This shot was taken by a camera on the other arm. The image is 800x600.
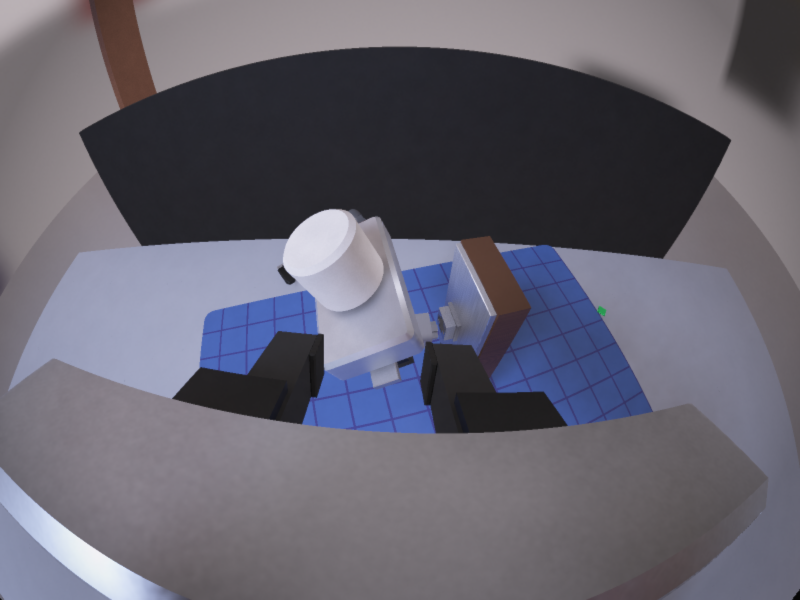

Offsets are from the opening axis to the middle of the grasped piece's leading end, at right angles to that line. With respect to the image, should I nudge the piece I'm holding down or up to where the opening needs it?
up
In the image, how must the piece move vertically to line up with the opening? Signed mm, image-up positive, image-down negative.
+4.0 mm
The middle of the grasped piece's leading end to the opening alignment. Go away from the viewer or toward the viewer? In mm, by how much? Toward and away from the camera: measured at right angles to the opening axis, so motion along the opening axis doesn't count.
Unclear from this view: somewhere between 16.0 mm toward and 1.0 mm toward. I'd look again from closer, or from another side.
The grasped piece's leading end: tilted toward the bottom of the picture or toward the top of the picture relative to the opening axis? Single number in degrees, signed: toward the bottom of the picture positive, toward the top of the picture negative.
5
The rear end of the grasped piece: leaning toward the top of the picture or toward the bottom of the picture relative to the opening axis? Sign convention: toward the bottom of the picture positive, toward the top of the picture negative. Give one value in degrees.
-5
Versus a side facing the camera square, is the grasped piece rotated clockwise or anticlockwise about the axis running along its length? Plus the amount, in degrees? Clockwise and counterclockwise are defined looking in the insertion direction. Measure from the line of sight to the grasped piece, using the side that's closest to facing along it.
Hard to tell from this view: somewhere between 5° anticlockwise and 33° anticlockwise. I'd look again from closer, or from another side.
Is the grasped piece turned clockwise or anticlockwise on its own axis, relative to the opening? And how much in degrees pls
Unclear from this view: probably between 28° clockwise and 0°. A closer look or another angle would help.
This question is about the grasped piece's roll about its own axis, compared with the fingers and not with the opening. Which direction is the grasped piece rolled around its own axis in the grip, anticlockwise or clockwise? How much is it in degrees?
Can't tell exactly from this view: somewhere between 27° clockwise and 1° anticlockwise. A closer look or another angle would help.
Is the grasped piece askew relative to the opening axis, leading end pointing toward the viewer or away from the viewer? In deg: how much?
3° toward
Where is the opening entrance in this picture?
(441, 324)
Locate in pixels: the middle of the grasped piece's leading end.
(436, 330)
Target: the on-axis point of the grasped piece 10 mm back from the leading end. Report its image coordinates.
(425, 331)
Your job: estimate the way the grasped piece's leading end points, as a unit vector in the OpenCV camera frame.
[0.99, -0.11, 0.07]
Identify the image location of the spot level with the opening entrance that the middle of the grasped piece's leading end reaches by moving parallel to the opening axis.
(440, 329)
